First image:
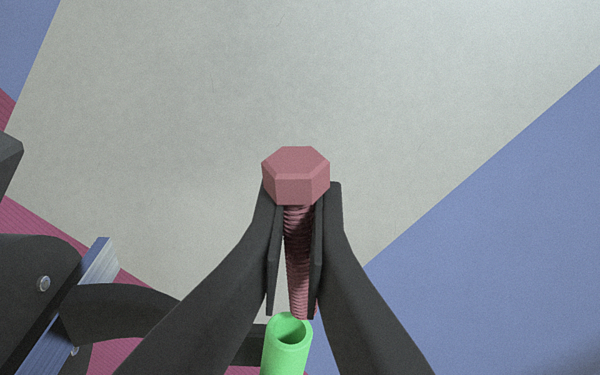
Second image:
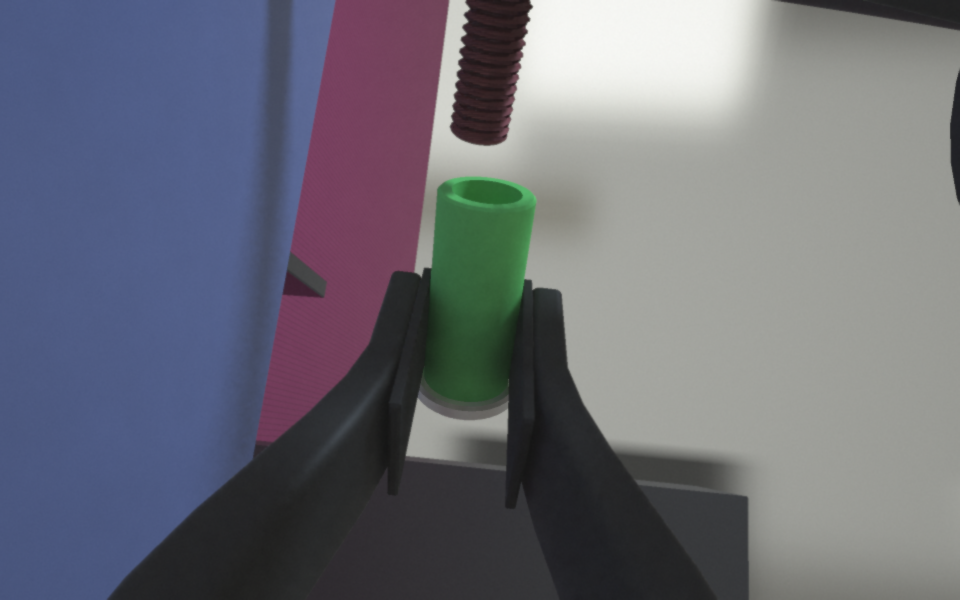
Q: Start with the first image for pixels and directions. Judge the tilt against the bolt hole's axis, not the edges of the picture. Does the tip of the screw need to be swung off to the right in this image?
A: No.
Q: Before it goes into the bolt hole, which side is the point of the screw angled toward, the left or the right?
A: It's angled toward the right.
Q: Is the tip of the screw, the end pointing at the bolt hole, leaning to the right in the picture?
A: Yes
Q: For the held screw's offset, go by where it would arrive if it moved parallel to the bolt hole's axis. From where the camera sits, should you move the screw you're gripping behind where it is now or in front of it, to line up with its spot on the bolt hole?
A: In front
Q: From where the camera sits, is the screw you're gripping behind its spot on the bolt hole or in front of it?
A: Behind
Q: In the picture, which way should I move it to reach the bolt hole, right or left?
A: left
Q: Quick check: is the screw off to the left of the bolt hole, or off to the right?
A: It's off to the right.
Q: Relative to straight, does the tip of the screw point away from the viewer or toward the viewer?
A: away
